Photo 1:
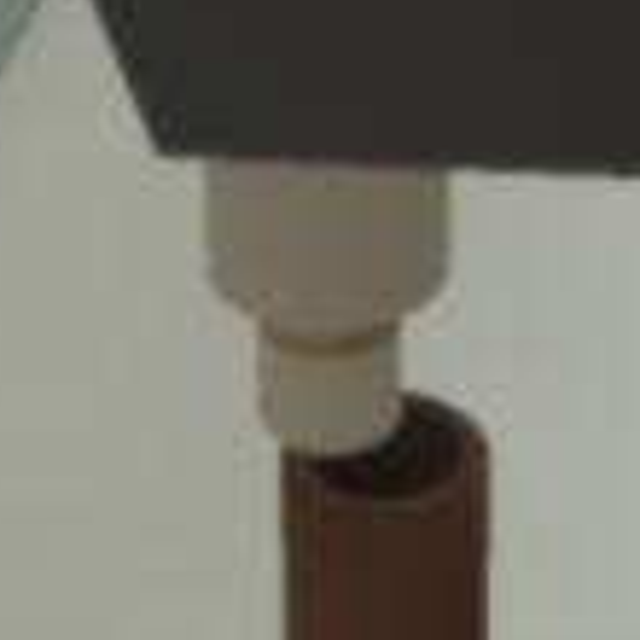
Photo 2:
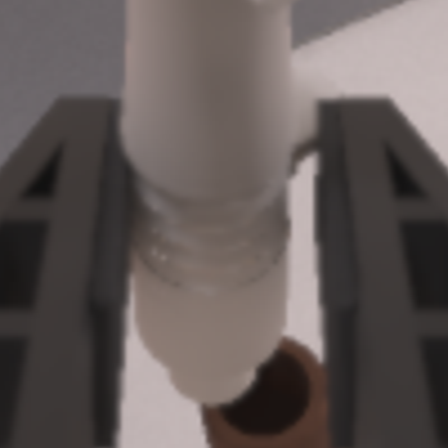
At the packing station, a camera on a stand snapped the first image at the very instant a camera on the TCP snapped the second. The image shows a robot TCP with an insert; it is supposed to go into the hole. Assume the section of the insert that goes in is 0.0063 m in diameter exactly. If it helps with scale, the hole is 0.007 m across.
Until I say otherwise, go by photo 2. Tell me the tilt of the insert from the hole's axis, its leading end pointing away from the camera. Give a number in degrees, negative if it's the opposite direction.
-3
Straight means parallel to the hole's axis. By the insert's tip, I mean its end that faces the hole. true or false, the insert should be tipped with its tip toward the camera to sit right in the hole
false
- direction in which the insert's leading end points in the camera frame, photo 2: [0.00, 0.65, 0.76]
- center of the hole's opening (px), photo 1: [385, 449]
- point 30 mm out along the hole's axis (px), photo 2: [227, 191]
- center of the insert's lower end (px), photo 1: [329, 415]
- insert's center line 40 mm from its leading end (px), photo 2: [208, 28]
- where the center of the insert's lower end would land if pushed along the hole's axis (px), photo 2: [216, 389]
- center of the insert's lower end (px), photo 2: [211, 366]
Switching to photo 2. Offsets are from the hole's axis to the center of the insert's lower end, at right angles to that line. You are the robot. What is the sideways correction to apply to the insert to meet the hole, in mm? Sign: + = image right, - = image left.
+3.3 mm
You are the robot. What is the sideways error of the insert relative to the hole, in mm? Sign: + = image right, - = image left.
-3.3 mm
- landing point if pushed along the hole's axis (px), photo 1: [330, 484]
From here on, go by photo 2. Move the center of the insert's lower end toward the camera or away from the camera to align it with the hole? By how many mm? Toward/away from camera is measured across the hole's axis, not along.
toward, 0.9 mm
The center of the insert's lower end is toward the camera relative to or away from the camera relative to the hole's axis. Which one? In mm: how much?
away, 0.9 mm
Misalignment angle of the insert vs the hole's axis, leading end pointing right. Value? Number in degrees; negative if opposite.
-6
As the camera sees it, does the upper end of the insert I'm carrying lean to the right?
Yes
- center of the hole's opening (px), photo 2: [263, 391]
